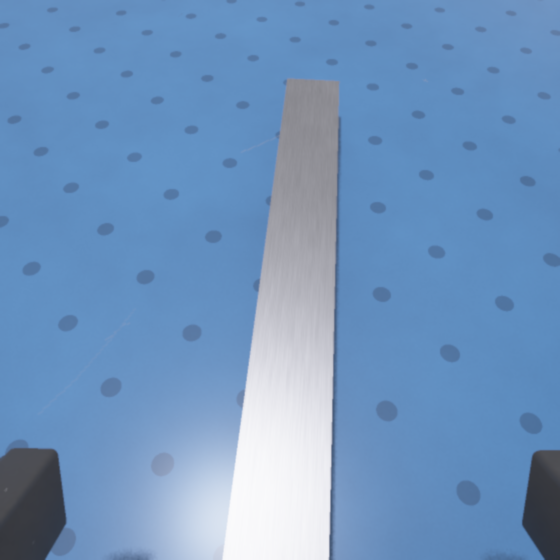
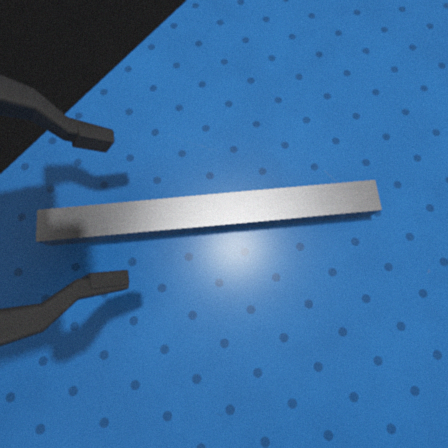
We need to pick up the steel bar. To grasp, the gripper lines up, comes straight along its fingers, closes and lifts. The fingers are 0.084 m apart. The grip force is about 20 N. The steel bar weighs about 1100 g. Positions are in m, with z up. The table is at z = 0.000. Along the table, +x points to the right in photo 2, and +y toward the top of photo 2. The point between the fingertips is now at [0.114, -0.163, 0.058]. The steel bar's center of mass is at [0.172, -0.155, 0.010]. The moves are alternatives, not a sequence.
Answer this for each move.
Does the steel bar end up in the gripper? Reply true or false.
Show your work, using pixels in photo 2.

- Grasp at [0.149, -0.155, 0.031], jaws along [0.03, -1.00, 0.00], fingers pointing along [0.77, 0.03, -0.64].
Open fingertips: [177, 154] and [177, 263]
Their height above the table: 0.031 m
Way in: clear.
Between the pads: nothing. They close 0.007 m to the side of it.
Answer: false

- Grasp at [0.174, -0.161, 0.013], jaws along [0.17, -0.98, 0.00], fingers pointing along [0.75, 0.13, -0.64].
Open fingertips: [203, 170] and [221, 272]
Their height above the table: 0.013 m
Way in: clear.
The fingers overlap it by 0.020 m from their tips.
Width at the pads: 0.025 m
Once gripped, the pads press on it head-on.
Weight: about 1100 g
Center of mass: [210, 213]
The pads can hold that.
Answer: true

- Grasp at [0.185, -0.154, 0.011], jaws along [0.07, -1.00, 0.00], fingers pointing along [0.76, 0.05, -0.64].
Open fingertips: [222, 163] and [230, 264]
Their height above the table: 0.011 m
Way in: clear.
The fingers overlap it by 0.024 m from their tips.
Width at the pads: 0.024 m
Once gripped, the pads press on it head-on.
Weight: about 1100 g
Center of mass: [210, 213]
The pads can hold that.
Answer: true
